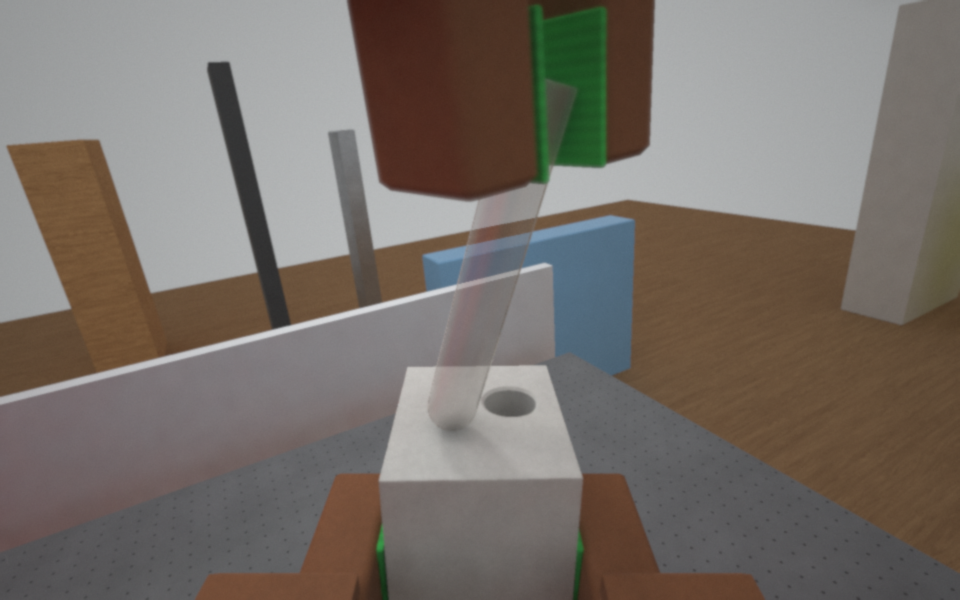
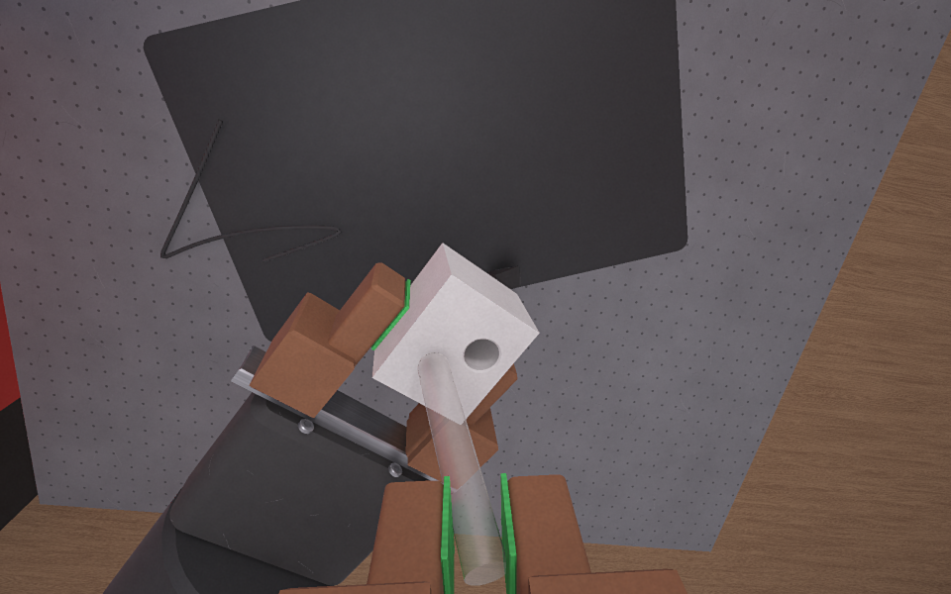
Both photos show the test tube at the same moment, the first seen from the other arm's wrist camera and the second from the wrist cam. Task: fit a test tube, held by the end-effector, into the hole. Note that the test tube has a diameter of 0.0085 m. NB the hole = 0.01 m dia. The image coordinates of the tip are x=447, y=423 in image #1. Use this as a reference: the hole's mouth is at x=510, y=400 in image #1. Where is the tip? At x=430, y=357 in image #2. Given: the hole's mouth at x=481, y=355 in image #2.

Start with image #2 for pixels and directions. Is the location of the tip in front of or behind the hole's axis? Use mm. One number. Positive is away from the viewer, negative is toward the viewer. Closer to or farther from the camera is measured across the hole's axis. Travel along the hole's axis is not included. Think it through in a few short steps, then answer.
Image #2: tip at x=430, y=357, hole at x=481, y=355
Image #1: tip at x=447, y=423, hole at x=510, y=400
Let g be the gap along the axis, d the offset away from image #2's camera, and s the offset to the right in image #2
s ≈ -13.7 mm
In image #2 it looks -3.7 mm out along the axis: 0.52 g + 0.85 d + 0.08 s = -3.7
In image #1 it looks -4.3 mm out along the axis: 0.85 g - 0.32 d + 0.41 s = -4.3
Solving: g = 0.3 mm, d = -3.3 mm
So: -3.3
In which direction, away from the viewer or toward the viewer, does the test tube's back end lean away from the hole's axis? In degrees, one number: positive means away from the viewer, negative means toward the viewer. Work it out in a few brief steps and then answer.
If it were straight, the test tube would be seen about 30° from end-on
It's seen about 46° from end-on
Its back end leans 46 - 30 = 16° away from the viewer, so its tip points toward the viewer
So: 16
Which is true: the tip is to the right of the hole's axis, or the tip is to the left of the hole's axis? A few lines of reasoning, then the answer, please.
Tip at x=430, y=357, hole at x=481, y=355
Gap along the axis ≈ 0.4 mm
Pushed straight in, it lands at x=430, y=356
Its miss has a component of 50.2 px to the left
Scale that way ≈ 3.66 px/mm
Offset = 50.2 / 3.66 = 13.7 mm
So: left
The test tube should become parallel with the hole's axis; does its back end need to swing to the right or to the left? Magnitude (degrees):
4° left
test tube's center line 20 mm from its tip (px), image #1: x=474, y=327
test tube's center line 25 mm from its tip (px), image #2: x=450, y=432
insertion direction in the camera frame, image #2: [-0.14, -0.39, 0.91]
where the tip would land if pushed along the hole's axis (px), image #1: x=447, y=425
